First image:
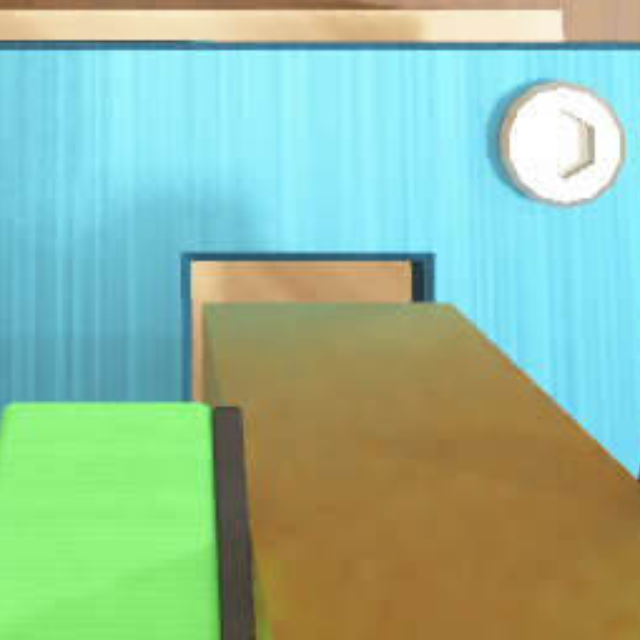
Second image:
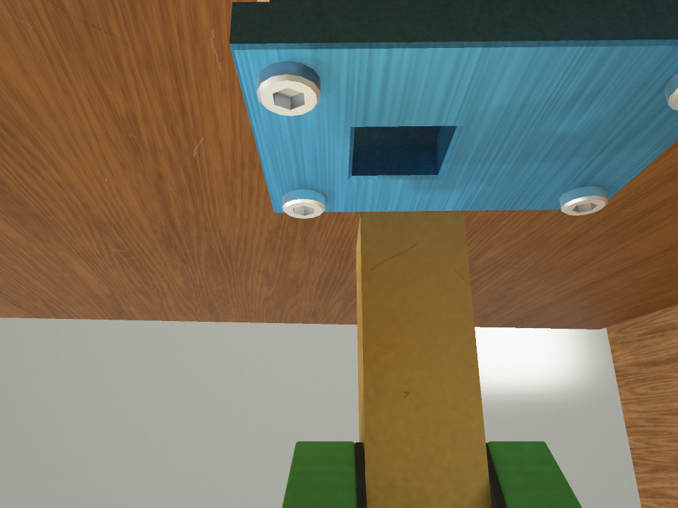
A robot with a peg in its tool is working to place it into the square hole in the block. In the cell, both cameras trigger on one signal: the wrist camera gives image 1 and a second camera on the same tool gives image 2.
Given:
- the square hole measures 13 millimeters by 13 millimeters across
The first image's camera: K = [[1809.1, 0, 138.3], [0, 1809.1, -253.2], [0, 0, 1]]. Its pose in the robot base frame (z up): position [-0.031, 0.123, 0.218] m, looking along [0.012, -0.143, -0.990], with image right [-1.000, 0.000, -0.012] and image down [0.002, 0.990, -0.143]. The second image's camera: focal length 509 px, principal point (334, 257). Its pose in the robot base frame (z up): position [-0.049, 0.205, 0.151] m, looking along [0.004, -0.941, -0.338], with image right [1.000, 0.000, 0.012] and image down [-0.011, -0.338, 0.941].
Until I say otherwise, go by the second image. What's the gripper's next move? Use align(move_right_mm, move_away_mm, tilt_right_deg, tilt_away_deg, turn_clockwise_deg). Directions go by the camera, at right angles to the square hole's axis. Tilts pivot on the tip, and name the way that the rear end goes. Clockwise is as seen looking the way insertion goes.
align(0.0, 0.0, 1, 0, 0)
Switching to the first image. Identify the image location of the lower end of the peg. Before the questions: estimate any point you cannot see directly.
(328, 433)
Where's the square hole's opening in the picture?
(309, 383)
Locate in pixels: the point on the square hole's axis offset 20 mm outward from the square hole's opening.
(346, 476)
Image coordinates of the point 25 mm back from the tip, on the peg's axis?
(401, 599)
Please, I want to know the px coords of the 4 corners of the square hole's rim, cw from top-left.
(191, 262), (424, 262), (430, 507), (192, 506)
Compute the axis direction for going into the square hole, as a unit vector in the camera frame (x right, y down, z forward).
[0.01, 0.14, 0.99]
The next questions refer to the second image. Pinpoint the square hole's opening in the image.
(400, 155)
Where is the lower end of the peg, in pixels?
(405, 232)
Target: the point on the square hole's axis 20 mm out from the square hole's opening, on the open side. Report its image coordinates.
(409, 296)
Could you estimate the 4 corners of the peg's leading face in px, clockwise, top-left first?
(360, 212), (463, 212), (443, 249), (356, 249)
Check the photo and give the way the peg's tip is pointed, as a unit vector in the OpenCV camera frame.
[0.00, -0.94, 0.34]
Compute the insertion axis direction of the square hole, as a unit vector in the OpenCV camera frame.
[-0.01, -0.94, 0.34]
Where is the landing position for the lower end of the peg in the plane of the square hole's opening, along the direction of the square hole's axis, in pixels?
(400, 155)
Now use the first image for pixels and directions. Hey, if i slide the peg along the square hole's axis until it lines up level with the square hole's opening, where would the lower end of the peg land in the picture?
(309, 384)
